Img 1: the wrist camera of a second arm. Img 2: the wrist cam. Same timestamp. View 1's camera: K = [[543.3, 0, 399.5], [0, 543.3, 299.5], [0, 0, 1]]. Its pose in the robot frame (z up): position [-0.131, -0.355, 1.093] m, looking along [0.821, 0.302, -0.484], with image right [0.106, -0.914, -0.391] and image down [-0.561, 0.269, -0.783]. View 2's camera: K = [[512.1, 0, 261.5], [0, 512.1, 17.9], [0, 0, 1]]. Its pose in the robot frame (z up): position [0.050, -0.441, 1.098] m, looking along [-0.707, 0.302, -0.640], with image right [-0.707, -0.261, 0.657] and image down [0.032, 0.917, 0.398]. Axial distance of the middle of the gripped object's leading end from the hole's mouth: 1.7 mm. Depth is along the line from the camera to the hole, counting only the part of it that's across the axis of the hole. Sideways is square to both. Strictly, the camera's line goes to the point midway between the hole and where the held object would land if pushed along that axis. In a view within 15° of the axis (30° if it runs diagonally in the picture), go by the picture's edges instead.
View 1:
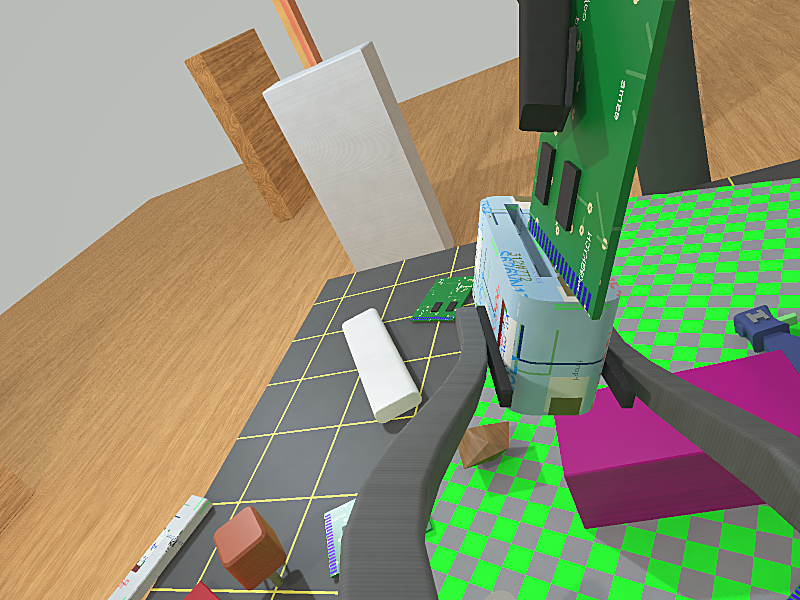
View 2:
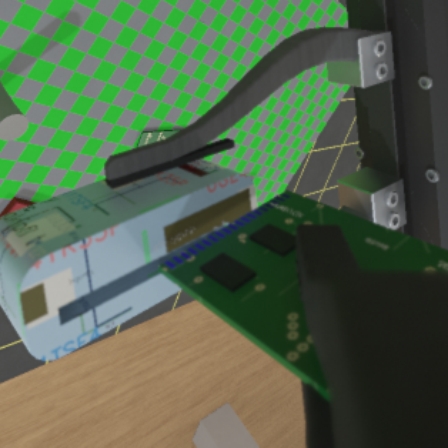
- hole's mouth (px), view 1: (527, 235)
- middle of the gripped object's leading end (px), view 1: (557, 267)
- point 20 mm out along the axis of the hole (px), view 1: (538, 151)
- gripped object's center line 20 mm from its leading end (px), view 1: (575, 171)
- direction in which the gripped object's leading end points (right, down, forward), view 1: [-0.01, 0.87, 0.50]
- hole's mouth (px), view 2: (154, 268)
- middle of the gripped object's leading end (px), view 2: (229, 226)
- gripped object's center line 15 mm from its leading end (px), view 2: (268, 247)
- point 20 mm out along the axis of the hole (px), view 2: (203, 306)
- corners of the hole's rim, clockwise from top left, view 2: (57, 307), (228, 222), (229, 237), (60, 326)
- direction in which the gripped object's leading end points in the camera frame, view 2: [-0.65, 0.00, 0.76]
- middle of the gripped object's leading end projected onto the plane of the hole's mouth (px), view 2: (224, 224)
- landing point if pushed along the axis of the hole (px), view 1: (556, 274)
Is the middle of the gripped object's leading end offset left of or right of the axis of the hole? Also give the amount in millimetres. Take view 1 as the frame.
right, 7.6 mm
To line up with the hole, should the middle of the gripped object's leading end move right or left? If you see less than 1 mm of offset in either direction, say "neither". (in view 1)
left
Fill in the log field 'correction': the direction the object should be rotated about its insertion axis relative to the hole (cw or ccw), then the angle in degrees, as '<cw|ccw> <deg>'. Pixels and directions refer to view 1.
cw 4
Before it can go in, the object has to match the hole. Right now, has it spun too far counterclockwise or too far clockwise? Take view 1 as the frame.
counterclockwise
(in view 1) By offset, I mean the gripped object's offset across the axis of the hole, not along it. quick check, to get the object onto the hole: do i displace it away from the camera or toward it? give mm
away from the camera, 19.1 mm
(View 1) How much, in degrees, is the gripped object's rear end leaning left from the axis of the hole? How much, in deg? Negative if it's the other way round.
0
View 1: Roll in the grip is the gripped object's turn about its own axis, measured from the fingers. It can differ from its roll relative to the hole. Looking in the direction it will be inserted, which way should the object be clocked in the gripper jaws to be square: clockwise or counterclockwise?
Clockwise
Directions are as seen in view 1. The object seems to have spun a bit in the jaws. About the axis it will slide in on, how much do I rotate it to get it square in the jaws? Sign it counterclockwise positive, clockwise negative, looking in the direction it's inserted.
-13°
